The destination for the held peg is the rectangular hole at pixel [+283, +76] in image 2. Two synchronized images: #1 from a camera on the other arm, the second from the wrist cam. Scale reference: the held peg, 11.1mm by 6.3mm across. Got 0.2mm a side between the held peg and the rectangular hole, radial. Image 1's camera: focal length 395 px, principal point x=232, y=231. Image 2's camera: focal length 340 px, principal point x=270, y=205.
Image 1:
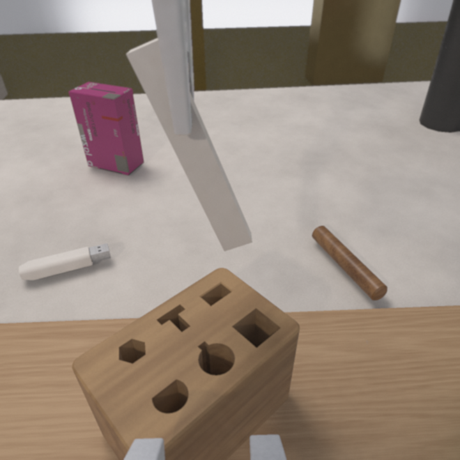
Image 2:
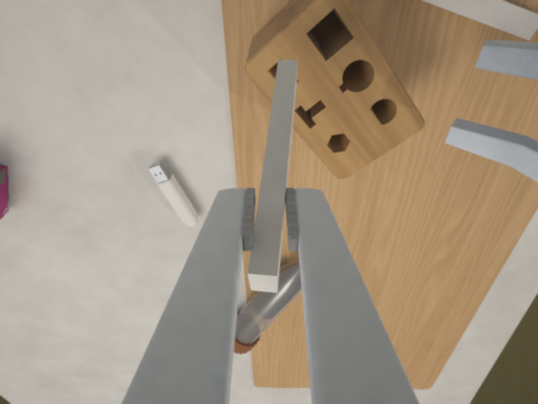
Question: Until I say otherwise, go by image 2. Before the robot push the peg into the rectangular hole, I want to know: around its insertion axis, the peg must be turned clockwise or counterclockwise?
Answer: Counterclockwise
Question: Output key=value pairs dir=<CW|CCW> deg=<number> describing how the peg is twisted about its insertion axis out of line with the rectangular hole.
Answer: dir=CW deg=41
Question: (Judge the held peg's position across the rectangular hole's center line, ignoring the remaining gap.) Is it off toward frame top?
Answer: Yes
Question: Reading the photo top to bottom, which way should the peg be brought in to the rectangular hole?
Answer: Toward the bottom
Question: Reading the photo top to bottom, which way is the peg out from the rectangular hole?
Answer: Toward the top
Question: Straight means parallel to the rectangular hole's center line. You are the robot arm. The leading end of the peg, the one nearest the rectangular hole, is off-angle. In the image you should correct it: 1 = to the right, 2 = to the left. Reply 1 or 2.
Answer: 2
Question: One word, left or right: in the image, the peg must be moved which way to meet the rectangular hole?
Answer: left
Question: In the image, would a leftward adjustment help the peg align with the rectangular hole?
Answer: Yes
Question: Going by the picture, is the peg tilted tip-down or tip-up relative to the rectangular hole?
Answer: tip-up
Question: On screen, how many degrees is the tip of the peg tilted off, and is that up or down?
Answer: 21°, up
